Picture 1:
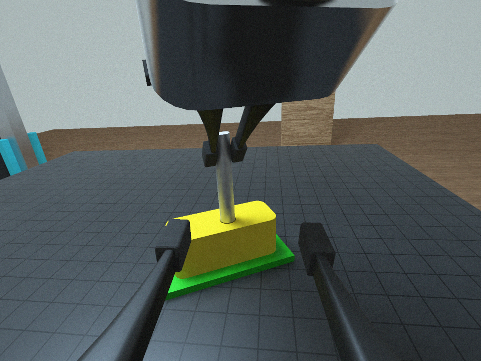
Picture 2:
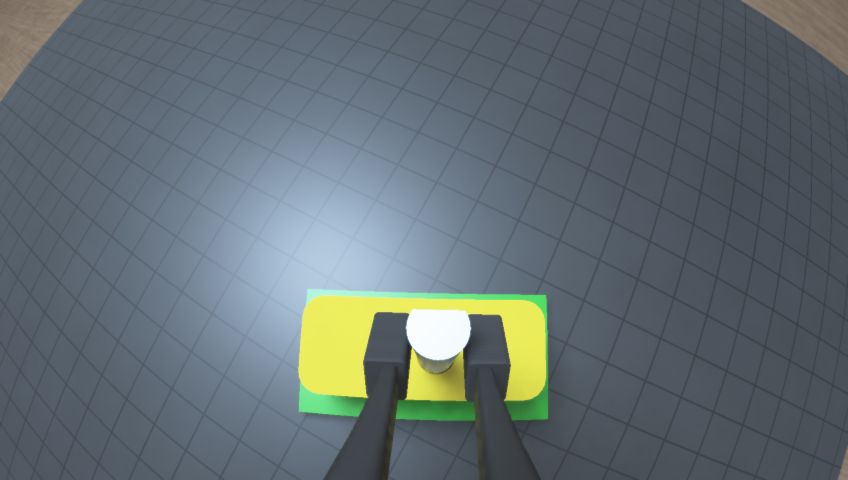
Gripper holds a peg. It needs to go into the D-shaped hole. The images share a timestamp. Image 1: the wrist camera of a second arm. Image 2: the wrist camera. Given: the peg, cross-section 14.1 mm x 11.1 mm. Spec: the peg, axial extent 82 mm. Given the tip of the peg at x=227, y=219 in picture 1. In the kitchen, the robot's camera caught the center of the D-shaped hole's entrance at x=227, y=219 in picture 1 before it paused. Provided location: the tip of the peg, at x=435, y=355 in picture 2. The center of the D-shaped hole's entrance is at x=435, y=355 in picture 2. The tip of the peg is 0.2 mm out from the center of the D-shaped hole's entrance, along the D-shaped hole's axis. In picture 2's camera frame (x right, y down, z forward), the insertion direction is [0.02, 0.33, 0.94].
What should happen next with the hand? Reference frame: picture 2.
It's lined up and straight, so slide it straight in.
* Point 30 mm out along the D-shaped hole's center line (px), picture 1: x=225, y=190
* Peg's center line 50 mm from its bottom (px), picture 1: x=223, y=169
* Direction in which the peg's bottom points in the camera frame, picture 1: [0.05, 0.92, 0.38]
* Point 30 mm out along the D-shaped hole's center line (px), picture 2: x=436, y=348
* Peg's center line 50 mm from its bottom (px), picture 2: x=437, y=343
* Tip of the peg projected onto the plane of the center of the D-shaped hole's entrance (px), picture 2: x=435, y=355
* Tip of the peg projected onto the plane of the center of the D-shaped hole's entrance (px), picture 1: x=227, y=219
